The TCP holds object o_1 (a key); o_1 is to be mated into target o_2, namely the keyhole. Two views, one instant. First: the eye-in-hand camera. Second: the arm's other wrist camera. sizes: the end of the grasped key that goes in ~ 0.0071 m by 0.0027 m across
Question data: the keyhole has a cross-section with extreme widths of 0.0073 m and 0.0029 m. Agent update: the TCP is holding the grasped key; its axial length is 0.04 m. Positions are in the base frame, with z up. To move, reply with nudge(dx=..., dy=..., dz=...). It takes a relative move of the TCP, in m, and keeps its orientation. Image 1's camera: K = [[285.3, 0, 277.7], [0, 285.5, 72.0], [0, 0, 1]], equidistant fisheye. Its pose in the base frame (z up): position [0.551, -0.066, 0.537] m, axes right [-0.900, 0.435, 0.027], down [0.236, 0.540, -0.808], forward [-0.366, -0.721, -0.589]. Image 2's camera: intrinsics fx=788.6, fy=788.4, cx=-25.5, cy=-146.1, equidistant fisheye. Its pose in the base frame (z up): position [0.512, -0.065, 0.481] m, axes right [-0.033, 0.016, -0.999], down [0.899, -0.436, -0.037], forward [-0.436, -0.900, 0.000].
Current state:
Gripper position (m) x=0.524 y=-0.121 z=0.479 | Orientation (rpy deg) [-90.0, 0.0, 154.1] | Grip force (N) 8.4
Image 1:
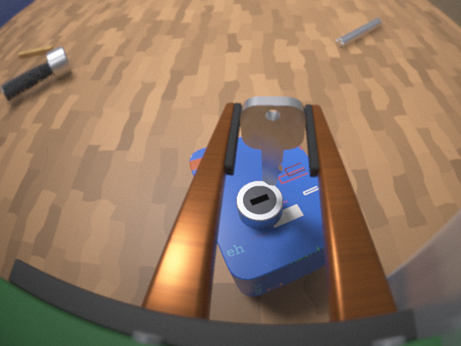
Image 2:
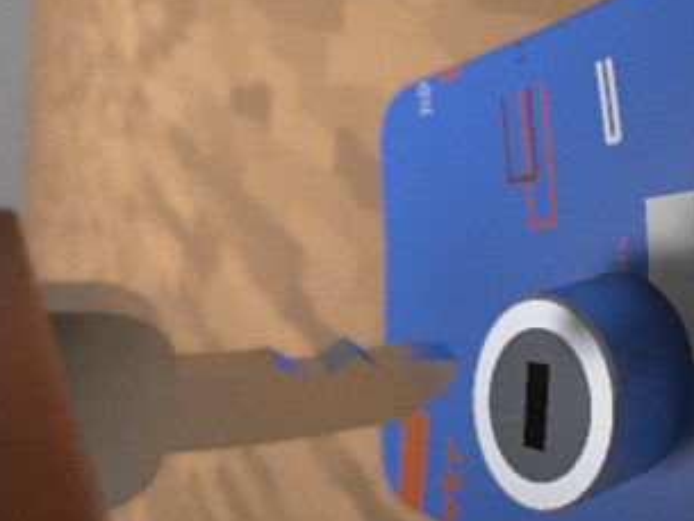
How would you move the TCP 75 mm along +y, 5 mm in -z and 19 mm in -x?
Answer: nudge(dx=-0.019, dy=0.075, dz=-0.005)
